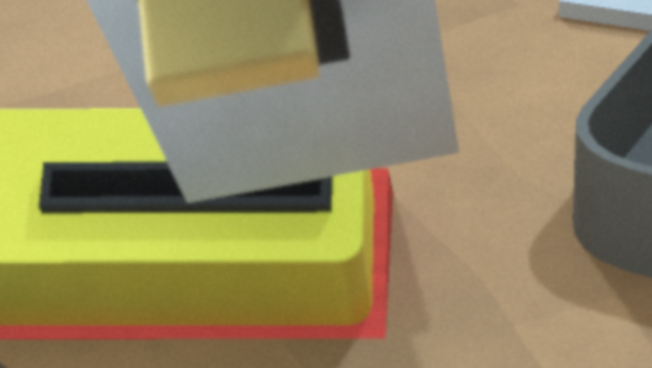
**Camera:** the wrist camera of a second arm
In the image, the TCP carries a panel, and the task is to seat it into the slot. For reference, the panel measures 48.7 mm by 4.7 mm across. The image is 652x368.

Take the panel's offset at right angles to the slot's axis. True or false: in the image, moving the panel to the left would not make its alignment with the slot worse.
True
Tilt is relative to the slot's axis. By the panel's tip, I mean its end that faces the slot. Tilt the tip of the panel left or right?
Left
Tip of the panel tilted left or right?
Right
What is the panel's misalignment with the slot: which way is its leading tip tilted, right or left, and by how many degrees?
Right, 4 degrees
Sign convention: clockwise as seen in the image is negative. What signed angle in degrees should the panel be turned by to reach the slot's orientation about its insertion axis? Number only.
-9
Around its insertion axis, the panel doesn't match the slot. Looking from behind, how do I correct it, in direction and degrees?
Clockwise by 9°
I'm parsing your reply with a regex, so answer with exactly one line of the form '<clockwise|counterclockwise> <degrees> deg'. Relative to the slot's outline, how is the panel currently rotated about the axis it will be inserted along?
counterclockwise 9 deg
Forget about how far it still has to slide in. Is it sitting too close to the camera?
Yes
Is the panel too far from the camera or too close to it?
Too close to the camera, by 7.6 mm.
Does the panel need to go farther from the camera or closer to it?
Farther from the camera, by 7.6 mm.
